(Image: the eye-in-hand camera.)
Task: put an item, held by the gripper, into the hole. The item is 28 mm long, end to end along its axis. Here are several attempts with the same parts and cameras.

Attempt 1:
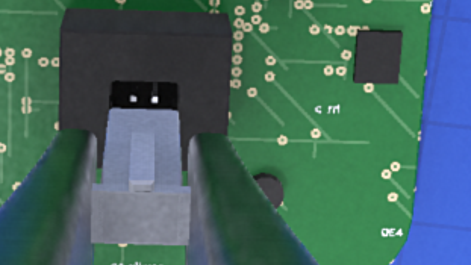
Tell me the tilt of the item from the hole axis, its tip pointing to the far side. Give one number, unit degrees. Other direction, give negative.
0
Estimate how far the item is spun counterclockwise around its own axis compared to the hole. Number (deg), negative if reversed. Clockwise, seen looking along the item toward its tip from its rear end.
0
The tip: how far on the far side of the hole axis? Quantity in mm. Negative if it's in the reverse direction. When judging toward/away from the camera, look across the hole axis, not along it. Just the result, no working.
0.0
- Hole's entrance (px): (144, 102)
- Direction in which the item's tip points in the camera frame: [-0.02, -0.24, 0.97]

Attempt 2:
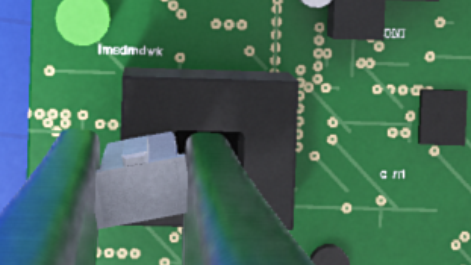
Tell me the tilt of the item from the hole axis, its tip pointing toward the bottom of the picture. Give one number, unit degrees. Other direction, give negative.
2
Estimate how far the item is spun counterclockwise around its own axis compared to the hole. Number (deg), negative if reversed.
12
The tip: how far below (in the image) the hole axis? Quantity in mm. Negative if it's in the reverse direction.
-0.1
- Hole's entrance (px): (208, 153)
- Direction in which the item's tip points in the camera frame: [-0.02, -0.01, 1.00]

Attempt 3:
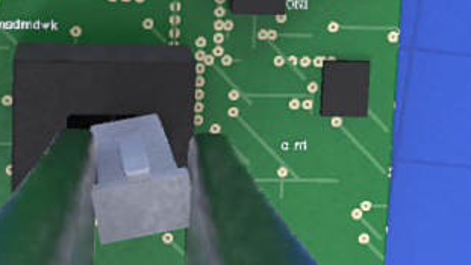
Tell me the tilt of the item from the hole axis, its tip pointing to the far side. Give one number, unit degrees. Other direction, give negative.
0
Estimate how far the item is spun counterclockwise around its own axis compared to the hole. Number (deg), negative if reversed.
11
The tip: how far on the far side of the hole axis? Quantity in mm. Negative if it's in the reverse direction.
0.6
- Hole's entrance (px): (103, 137)
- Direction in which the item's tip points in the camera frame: [-0.11, -0.15, 0.98]
